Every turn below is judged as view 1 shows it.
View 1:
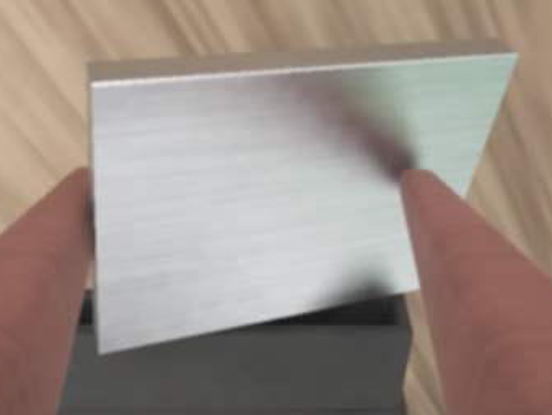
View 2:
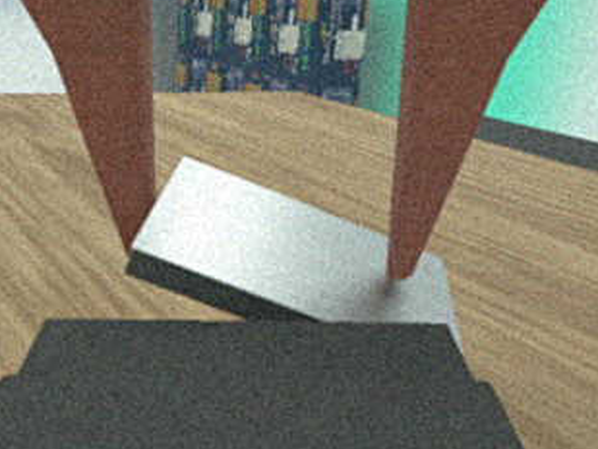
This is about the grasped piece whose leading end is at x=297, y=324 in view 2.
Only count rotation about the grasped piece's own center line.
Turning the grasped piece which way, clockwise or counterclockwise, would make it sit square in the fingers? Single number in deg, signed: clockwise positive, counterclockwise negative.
19
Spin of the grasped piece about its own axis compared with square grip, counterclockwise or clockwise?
counterclockwise
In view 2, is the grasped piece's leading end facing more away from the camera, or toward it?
toward
